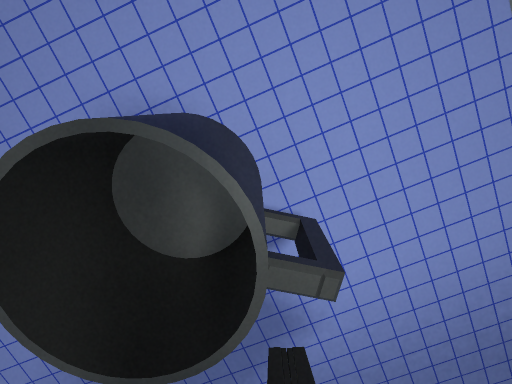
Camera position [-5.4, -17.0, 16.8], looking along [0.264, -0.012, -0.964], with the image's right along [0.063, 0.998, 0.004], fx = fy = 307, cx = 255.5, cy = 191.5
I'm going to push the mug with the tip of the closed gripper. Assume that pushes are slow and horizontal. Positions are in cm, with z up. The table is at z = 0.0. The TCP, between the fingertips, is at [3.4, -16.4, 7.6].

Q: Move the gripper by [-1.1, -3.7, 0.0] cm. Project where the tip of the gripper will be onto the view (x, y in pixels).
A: [180, 339]

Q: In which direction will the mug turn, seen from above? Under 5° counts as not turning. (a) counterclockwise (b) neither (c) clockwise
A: c

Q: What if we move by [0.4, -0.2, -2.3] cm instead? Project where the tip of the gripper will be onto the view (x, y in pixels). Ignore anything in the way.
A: [277, 324]
